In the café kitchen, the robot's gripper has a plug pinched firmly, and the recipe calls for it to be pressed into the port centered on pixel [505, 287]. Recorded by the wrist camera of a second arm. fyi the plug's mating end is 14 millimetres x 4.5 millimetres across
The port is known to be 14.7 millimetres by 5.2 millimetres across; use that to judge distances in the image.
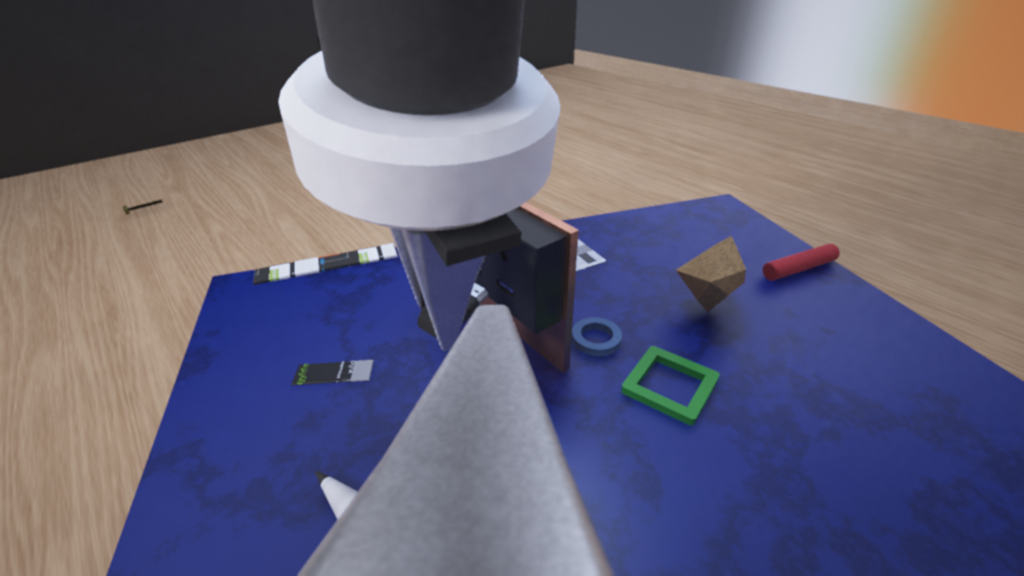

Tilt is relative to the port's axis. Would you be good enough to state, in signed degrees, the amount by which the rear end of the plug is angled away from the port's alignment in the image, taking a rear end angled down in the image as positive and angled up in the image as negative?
+12.8°
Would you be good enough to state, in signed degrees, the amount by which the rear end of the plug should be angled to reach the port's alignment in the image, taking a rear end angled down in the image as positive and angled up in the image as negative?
-12.8°
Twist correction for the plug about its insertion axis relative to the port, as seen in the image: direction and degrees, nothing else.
counterclockwise 11.0°
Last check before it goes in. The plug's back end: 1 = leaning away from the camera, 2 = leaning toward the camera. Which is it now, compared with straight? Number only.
2
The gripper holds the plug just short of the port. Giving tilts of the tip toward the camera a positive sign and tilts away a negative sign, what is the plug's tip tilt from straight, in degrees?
-13.7°
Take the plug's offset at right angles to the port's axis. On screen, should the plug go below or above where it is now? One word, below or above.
below
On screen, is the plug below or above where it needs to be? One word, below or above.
above
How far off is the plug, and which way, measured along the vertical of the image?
5.8 mm toward the top
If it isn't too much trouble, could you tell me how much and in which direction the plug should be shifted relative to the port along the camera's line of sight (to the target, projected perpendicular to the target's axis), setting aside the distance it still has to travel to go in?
5.0 mm away from the camera
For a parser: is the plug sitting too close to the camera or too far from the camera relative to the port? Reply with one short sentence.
It is too close to the camera.
